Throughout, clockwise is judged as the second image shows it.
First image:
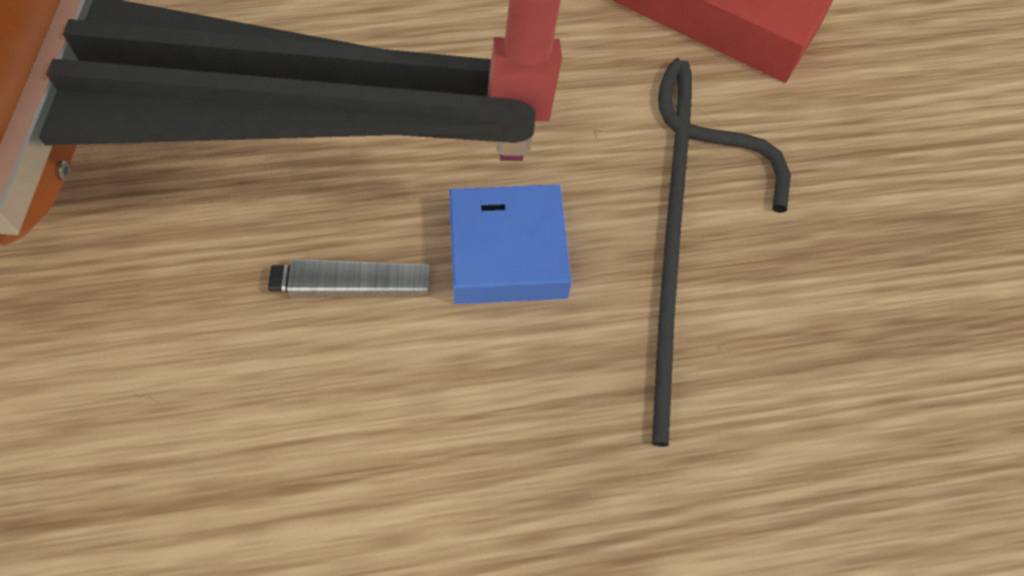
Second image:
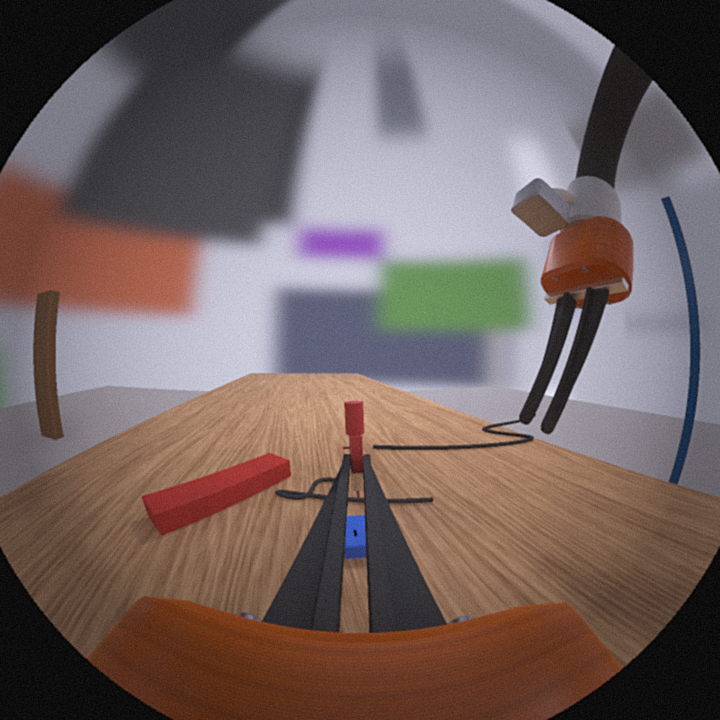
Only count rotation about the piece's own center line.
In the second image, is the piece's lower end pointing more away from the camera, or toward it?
away
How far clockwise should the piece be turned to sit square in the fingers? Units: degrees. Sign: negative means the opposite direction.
+8
